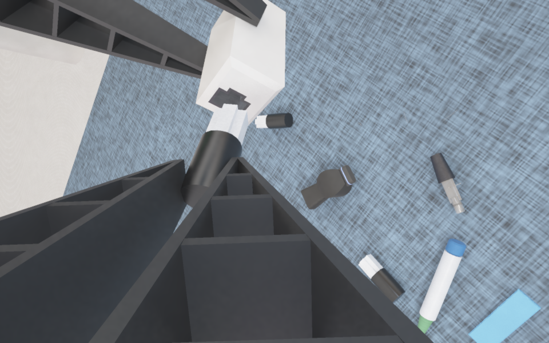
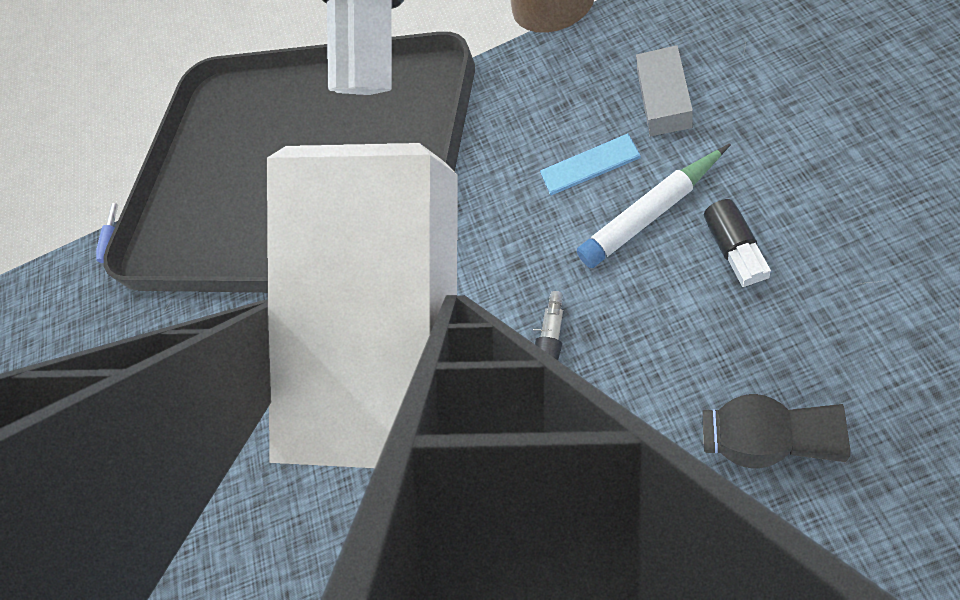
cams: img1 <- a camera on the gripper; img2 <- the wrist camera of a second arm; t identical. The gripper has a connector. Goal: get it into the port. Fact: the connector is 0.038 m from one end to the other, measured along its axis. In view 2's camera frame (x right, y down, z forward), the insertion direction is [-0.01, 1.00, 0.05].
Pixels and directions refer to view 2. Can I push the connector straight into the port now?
No. Tilt the connector's tail end 9° farther from the camera, pivoting on its leading end. Twist it 37° clockwise, as seen from its tail end. Shift the connector 4 mm right and 1 mm closer to the camera. Then slide it straight in.
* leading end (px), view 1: (232, 115)
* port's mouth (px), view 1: (229, 102)
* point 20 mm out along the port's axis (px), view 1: (224, 141)
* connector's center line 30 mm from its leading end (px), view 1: (209, 177)
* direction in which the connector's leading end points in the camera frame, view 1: [0.17, -0.75, 0.64]
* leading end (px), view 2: (362, 91)
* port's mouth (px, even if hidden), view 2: (386, 151)
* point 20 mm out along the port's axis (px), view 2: (386, 37)
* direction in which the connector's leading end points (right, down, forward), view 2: [-0.03, 0.98, 0.20]
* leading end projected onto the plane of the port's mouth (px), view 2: (362, 152)
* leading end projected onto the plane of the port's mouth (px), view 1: (235, 95)

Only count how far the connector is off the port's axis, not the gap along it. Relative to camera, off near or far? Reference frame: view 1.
Near
